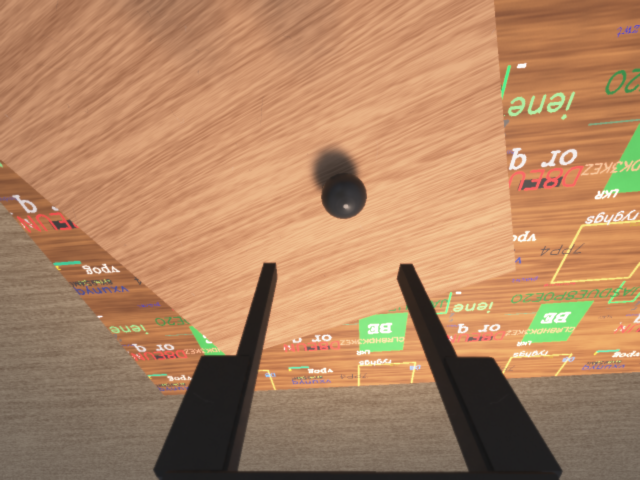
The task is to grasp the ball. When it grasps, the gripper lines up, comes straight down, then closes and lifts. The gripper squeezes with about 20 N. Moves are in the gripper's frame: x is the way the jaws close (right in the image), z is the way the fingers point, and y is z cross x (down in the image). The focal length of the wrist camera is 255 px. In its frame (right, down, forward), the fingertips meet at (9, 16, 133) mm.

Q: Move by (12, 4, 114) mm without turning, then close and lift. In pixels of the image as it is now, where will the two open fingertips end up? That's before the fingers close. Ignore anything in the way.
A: (308, 191) and (378, 192)

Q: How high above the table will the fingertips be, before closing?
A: 25 mm

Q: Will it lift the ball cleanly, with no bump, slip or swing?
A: Yes

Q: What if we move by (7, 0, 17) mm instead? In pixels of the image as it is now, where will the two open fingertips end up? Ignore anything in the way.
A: (294, 250) and (403, 251)

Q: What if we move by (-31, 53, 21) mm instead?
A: (243, 308) and (333, 309)

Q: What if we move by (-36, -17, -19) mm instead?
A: (181, 266) and (332, 267)

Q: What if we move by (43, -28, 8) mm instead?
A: (362, 214) and (490, 215)
